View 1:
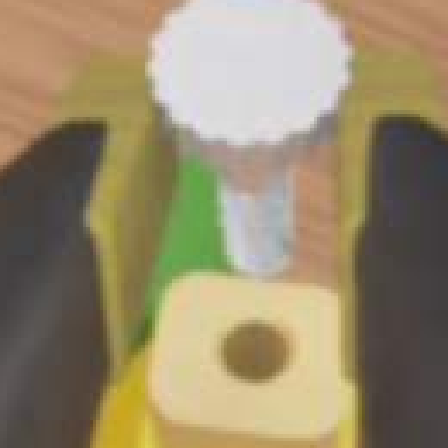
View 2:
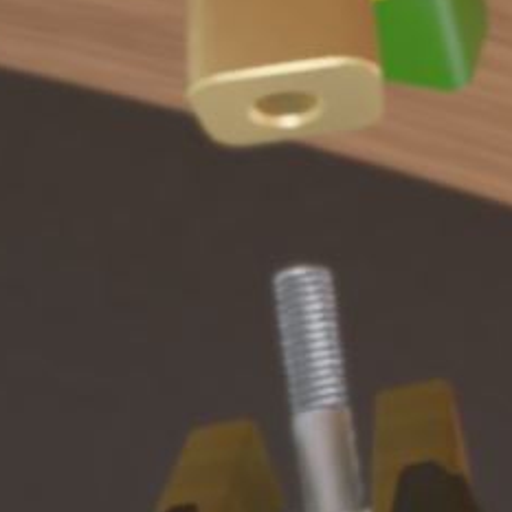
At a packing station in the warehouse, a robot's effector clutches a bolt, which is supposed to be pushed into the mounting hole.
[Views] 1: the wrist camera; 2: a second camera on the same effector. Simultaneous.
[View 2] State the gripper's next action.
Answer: Tilt the bolt's back end 3° away from the camera, pivoting on its tip. Shift the bolt 1.0 mm towards the camera. Then guide it straight in.
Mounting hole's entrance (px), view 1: (255, 347)
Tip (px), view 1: (258, 249)
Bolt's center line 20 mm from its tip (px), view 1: (254, 161)
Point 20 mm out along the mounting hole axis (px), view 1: (258, 276)
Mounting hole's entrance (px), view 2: (286, 109)
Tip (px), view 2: (302, 275)
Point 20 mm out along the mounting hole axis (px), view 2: (297, 240)
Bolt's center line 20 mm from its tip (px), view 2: (321, 419)
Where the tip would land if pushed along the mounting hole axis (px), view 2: (288, 112)
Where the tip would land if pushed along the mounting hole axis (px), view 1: (255, 340)
